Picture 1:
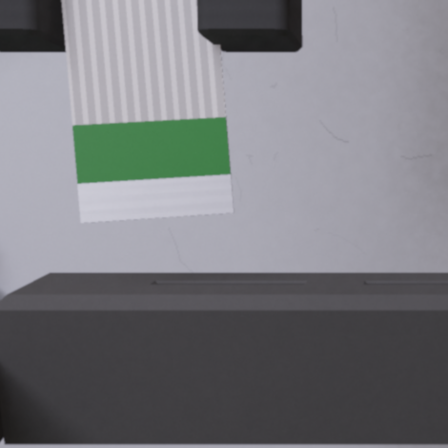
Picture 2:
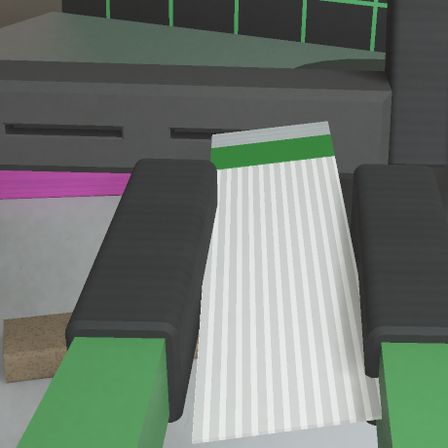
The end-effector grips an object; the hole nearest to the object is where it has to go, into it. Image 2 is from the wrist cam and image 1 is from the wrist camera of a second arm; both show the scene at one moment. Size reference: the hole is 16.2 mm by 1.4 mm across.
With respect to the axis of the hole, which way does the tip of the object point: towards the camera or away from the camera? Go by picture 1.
towards

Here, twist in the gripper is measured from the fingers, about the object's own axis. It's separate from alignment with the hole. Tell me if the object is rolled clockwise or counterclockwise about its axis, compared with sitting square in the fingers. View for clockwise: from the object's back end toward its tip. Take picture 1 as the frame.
counterclockwise

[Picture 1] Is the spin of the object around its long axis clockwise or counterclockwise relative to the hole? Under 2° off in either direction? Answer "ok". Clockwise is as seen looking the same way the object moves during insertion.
counterclockwise

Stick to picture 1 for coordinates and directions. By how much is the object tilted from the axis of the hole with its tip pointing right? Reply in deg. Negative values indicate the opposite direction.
1

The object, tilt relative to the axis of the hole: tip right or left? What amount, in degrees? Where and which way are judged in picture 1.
right, 1°

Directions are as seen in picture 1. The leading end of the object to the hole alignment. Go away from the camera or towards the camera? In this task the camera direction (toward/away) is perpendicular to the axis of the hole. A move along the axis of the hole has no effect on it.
away

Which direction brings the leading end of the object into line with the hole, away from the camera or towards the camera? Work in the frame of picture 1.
away
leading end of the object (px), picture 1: [158, 217]
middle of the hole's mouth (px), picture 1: [229, 282]
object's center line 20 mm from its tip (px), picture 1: [142, 24]
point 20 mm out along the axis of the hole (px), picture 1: [220, 95]
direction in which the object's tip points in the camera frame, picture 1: [0.07, 1.00, 0.04]
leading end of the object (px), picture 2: [270, 129]
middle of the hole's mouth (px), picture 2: [227, 135]
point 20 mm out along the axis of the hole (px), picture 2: [212, 179]
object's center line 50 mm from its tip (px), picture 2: [286, 385]
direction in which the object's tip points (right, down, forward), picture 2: [-0.10, -0.48, 0.87]
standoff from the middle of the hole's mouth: 7.6 mm
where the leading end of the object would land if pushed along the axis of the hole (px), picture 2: [272, 116]
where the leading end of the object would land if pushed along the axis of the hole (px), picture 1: [163, 289]

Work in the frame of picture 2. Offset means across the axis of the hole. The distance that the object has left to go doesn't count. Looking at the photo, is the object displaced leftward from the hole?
No

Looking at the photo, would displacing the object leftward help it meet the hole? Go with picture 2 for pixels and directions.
Yes
